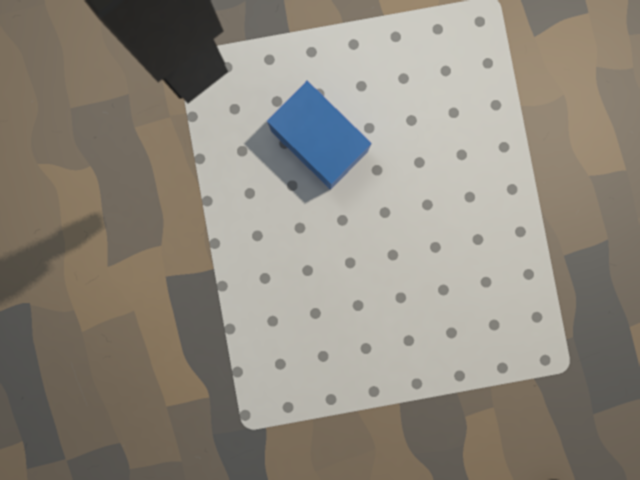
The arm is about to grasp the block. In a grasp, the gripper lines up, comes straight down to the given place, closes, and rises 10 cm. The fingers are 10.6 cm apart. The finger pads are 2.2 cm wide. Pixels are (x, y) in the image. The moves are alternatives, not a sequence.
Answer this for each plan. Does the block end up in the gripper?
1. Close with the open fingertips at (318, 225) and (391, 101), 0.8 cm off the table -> Yes.
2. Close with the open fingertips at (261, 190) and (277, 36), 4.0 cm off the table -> No.
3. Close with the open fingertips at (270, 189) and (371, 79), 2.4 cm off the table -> Yes.
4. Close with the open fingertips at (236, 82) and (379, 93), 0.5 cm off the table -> No.
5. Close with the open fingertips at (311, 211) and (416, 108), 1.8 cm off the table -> Yes.
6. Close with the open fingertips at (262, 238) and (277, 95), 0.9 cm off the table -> No.
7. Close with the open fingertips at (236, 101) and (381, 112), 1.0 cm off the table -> No.
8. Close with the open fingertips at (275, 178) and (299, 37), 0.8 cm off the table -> No.
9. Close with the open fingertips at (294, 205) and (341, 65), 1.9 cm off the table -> Yes.
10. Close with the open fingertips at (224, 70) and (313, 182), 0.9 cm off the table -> No.
